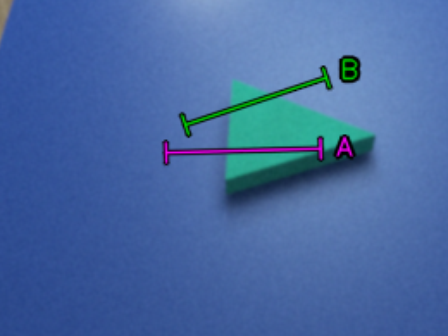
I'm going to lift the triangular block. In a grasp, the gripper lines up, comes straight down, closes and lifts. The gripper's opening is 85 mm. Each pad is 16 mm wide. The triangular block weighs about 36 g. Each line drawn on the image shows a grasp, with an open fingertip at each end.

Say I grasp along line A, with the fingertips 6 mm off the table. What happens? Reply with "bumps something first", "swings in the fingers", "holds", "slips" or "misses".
bumps something first
